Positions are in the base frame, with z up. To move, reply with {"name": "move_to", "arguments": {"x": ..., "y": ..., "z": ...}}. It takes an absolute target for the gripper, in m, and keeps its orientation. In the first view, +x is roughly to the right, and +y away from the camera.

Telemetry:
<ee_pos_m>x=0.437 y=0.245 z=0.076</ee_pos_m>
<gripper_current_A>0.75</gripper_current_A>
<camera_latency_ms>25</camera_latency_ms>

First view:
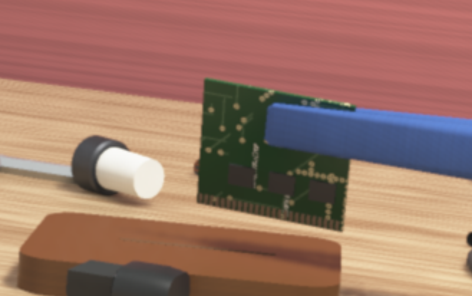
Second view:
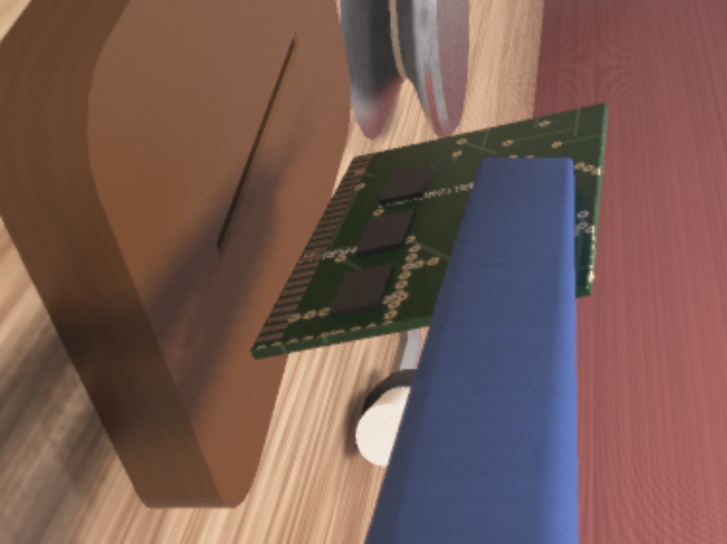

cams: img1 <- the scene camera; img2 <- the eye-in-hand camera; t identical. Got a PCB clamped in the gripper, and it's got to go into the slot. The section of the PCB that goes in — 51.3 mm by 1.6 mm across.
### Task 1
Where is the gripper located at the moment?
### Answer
x=0.437 y=0.245 z=0.076
